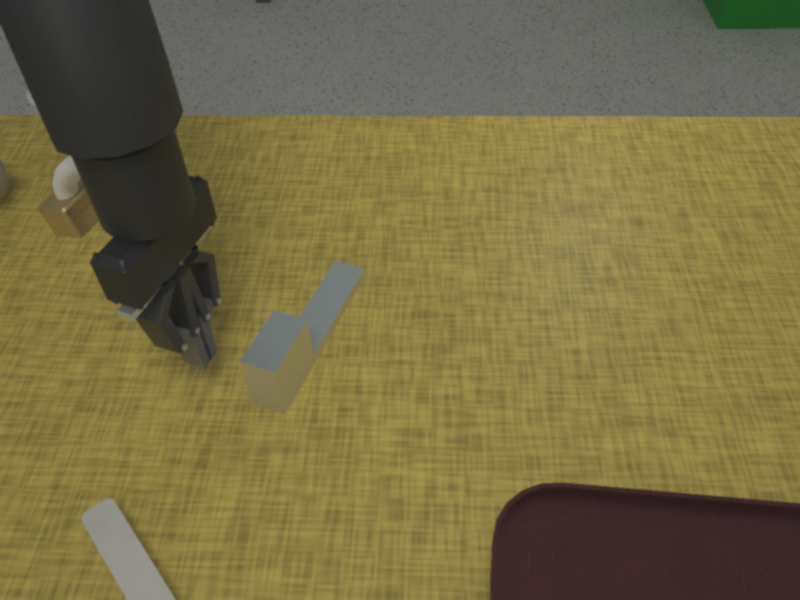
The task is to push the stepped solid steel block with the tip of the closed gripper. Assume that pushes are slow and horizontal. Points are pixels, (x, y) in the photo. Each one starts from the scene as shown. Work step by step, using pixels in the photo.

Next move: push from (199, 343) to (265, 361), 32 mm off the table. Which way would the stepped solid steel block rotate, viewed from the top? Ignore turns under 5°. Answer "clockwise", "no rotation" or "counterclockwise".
Center of mass: (293, 345)
Looking along the push, its line passes 28 mm right of the center of mass.
Pushing on the right turns it counterclockwise.
Answer: counterclockwise

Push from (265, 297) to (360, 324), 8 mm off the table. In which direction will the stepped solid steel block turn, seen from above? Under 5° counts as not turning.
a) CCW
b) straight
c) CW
Center of mass: (293, 345)
Looking along the push, its line passes 45 mm left of the center of mass.
Pushing on the left turns it clockwise.
Answer: c
